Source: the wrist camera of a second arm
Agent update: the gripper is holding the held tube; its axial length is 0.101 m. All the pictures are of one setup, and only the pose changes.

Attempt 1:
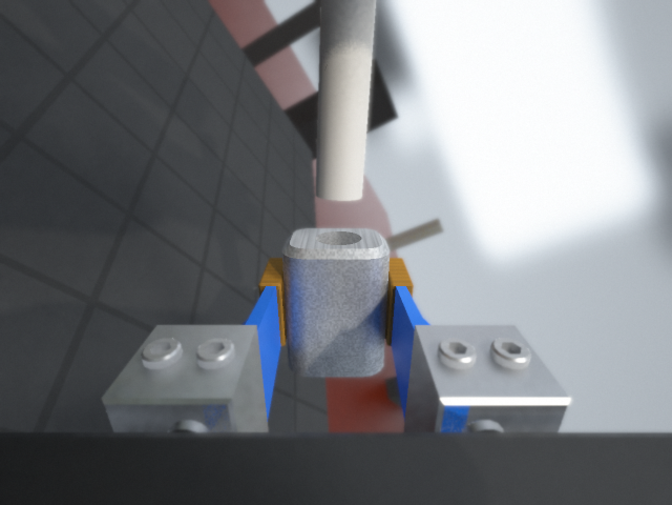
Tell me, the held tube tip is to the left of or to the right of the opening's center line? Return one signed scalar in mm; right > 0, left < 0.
0
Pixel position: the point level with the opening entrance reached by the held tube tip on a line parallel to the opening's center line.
(338, 237)

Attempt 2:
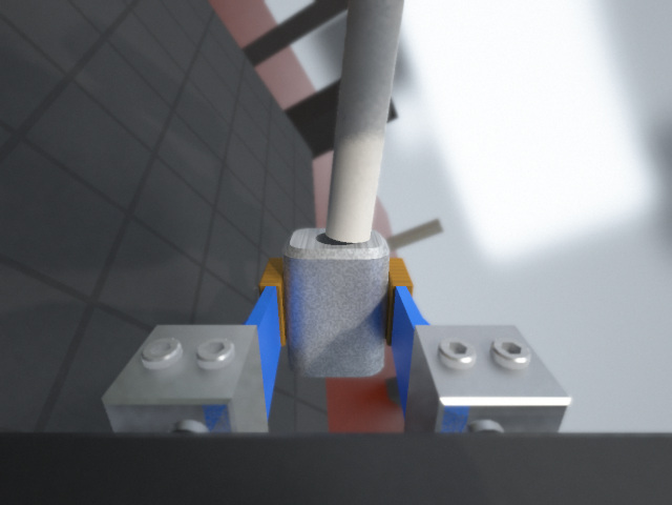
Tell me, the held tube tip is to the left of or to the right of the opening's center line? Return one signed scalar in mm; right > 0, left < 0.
2
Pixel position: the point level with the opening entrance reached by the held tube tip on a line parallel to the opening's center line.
(347, 237)

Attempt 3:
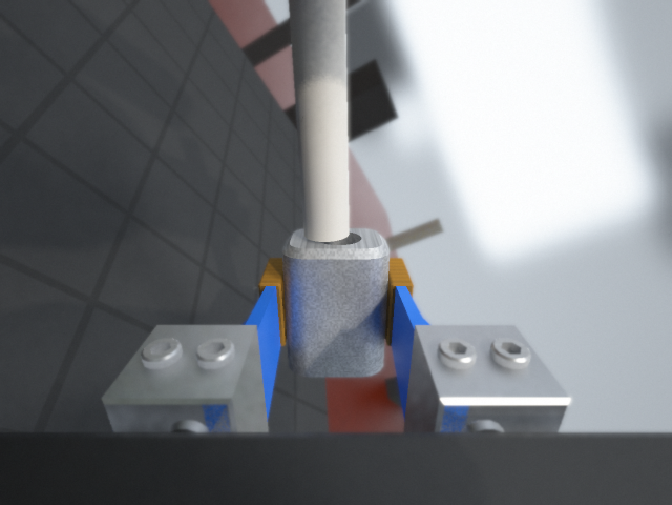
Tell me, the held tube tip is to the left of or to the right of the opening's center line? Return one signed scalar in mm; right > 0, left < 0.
-3
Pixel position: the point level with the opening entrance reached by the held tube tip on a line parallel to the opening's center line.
(326, 238)

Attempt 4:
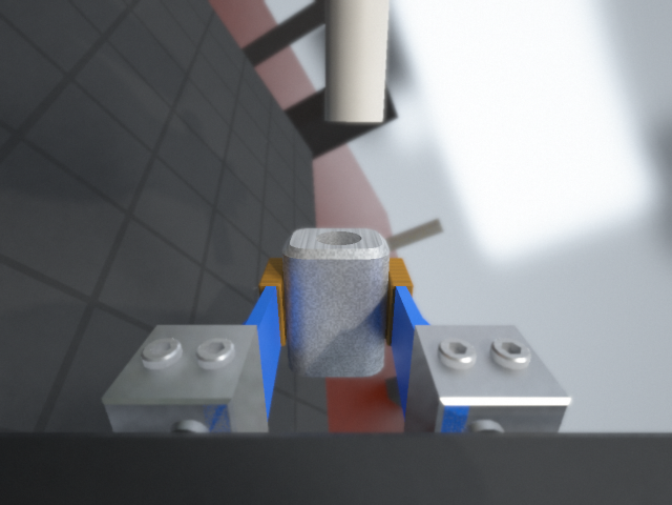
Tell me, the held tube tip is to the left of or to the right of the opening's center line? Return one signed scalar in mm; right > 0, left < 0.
3
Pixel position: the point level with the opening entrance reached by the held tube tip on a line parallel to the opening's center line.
(351, 253)

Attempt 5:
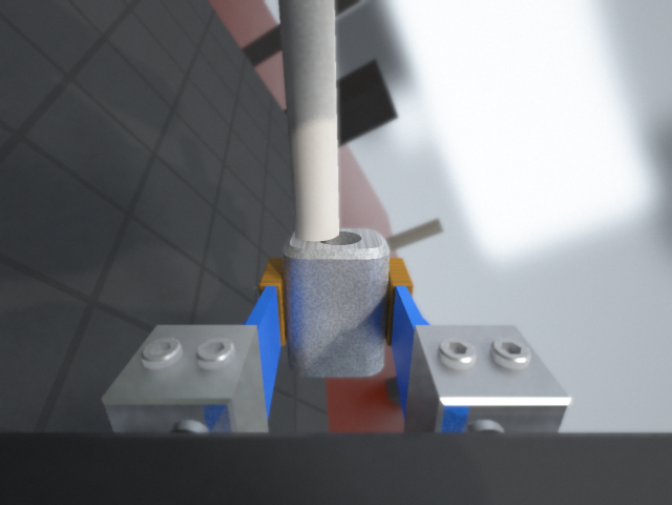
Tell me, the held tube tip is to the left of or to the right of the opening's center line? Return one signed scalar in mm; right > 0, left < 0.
-5
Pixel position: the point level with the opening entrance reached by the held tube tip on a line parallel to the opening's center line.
(317, 235)
